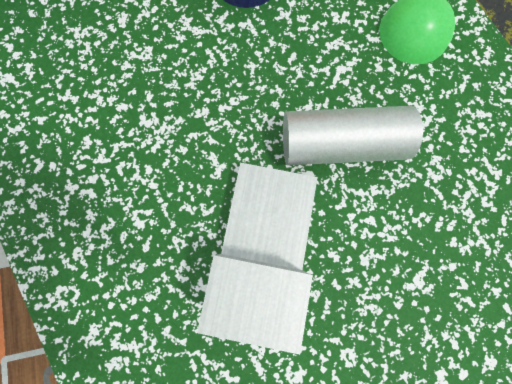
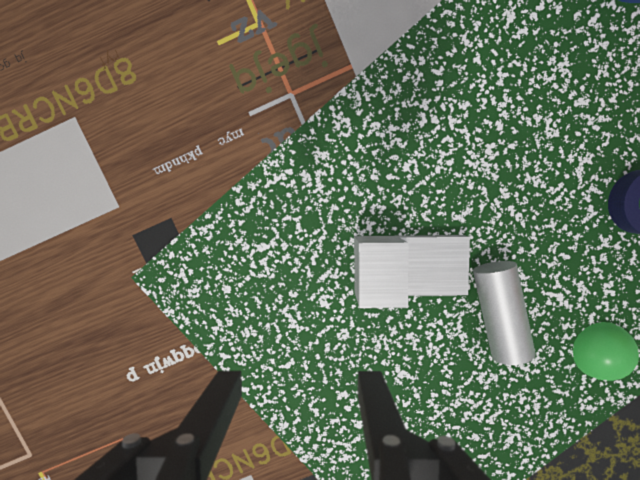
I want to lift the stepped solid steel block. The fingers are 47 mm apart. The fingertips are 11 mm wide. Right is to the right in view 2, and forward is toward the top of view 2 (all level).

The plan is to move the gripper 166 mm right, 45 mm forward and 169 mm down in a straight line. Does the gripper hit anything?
No
